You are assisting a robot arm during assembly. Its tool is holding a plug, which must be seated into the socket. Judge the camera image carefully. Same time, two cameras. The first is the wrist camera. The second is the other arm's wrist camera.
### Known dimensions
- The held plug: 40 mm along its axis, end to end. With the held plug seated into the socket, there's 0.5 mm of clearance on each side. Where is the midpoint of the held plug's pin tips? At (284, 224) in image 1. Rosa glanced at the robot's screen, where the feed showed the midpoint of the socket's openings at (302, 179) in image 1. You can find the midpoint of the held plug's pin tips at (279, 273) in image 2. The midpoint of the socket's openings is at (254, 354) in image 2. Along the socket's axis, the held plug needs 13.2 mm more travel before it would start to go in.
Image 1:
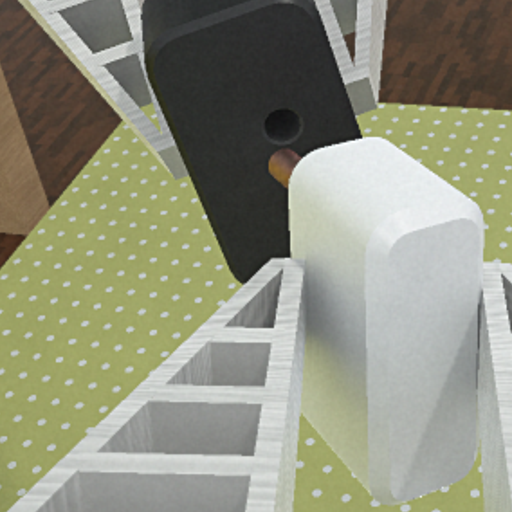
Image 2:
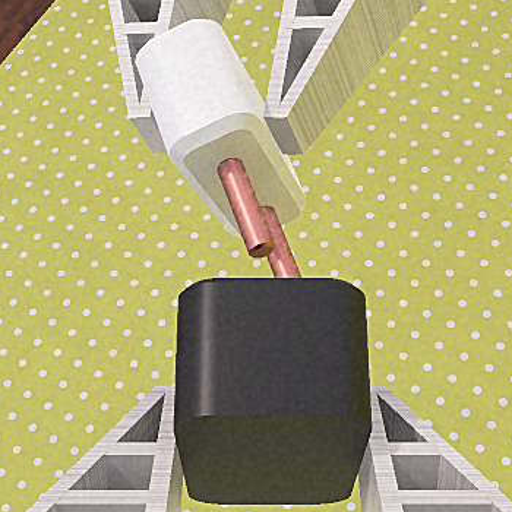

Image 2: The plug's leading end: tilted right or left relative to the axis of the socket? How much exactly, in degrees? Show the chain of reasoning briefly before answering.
Leading end at (279, 273)
30 mm back along its center line: (222, 127)
If it were straight, that would be at (277, 118)
The difference has a component of 55.3 px left
At about 5.76 px/mm, that's 55.3 / 5.76 = 9.6 mm
Its tail end leans asin(9.6 / 30) = 19° that way, so its leading end points right
Final answer: 19° right
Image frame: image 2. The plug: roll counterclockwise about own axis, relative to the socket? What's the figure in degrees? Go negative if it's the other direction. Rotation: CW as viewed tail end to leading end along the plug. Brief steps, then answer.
Across its leading end, its midline runs from (267, 279) to (291, 268)
Matched to the socket, that would run from (267, 277) to (291, 270)
So it's rolled about 17° clockwise
Final answer: -17
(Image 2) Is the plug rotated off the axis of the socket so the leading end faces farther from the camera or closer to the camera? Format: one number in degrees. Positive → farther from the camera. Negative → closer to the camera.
-1
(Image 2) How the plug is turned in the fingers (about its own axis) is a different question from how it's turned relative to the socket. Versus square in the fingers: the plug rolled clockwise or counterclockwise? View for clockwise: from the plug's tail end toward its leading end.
Counterclockwise
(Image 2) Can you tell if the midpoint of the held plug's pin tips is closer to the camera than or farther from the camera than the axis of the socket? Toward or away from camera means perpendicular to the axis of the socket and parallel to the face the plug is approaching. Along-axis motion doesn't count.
Closer
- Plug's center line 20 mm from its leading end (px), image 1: (352, 288)
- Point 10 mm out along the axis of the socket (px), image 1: (312, 214)
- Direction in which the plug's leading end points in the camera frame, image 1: [-0.48, -0.32, 0.82]
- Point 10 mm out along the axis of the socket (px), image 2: (254, 296)
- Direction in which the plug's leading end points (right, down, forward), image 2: [0.32, 0.84, -0.44]
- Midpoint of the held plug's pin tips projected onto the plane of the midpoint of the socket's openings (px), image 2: (280, 350)
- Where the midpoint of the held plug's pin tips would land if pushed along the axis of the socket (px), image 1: (272, 178)
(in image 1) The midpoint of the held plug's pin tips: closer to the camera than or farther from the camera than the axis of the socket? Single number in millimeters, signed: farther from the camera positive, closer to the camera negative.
-1.5
